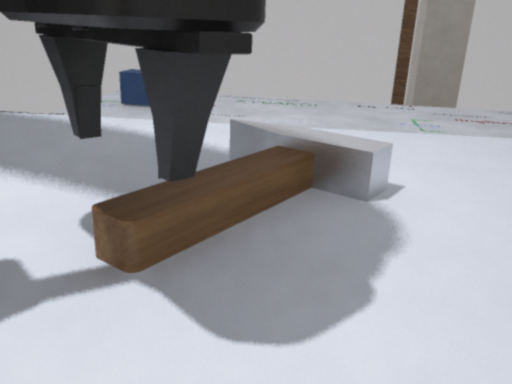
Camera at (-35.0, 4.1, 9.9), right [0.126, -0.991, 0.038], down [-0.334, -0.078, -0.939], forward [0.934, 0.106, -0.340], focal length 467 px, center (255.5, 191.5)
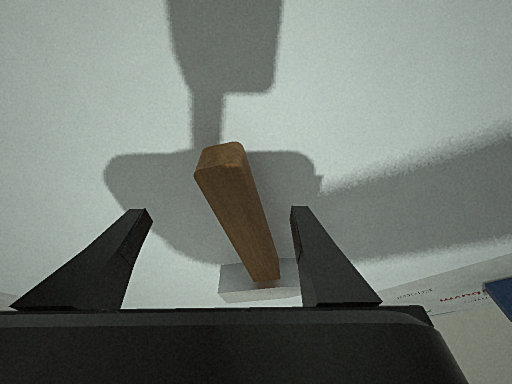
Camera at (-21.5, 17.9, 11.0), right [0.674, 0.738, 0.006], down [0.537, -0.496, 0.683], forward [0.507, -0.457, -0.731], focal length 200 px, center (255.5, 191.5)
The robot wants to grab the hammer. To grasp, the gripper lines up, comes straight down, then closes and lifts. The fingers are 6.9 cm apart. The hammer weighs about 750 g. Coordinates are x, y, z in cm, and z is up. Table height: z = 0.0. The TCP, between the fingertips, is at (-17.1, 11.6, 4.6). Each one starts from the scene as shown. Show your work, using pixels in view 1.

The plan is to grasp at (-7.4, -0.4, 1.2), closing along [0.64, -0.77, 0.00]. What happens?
Open fingertips: (338, 189) and (418, 173)
Their height above the table: 1.2 cm
Way in: clear.
The fingers overlap it by 1.9 cm from their tips.
They meet a corner or a slope.
That's too steep for friction to hold.
Answer: It slips out as the fingers close.

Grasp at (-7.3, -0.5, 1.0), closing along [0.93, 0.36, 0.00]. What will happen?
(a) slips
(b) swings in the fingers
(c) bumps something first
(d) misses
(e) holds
Open fingertips: (357, 166) and (413, 203)
Their height above the table: 1.0 cm
Way in: a finger hits the hammer at (356, 137).
Answer: c
